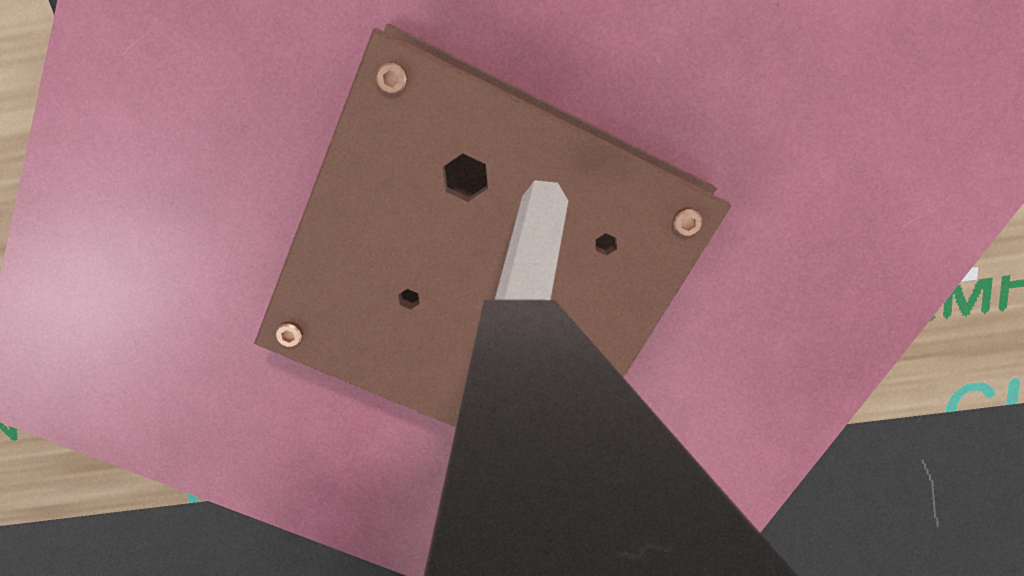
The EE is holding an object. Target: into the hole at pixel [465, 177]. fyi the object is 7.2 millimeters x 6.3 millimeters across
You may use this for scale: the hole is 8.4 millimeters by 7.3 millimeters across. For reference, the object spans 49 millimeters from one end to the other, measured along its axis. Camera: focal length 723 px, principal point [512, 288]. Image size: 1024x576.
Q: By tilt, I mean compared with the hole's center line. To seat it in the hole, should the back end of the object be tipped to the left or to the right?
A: right

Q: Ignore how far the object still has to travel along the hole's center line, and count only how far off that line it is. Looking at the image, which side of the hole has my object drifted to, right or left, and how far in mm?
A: Right, 13 mm

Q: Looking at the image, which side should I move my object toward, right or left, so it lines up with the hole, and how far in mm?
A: Left, 13 mm

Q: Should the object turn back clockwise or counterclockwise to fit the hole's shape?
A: clockwise

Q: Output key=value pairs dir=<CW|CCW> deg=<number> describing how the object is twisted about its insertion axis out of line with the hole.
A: dir=CCW deg=23.4

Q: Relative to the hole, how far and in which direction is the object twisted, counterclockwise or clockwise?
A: It's twisted 23.4° counterclockwise.

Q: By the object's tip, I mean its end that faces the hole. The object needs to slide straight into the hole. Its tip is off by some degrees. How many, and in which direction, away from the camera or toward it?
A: 18.9 degrees, toward the camera.

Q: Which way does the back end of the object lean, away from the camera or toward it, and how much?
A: Away from the camera, 18.9 degrees.

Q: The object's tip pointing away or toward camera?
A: toward
